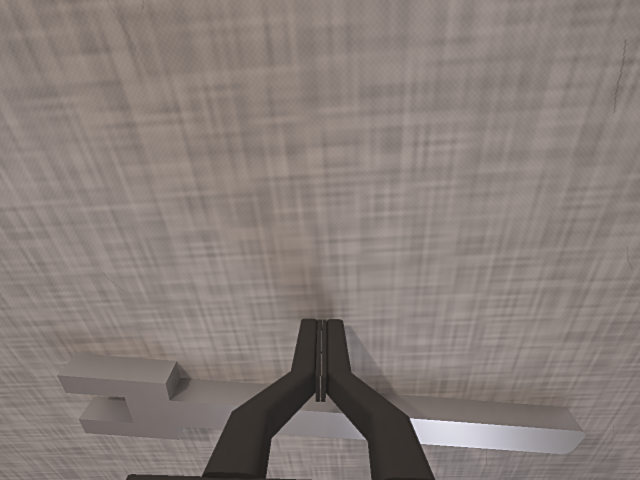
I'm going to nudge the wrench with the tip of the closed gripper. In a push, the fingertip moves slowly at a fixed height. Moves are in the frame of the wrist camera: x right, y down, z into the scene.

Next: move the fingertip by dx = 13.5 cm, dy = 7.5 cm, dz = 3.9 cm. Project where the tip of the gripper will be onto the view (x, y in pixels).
(561, 444)

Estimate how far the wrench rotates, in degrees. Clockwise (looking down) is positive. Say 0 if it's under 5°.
10
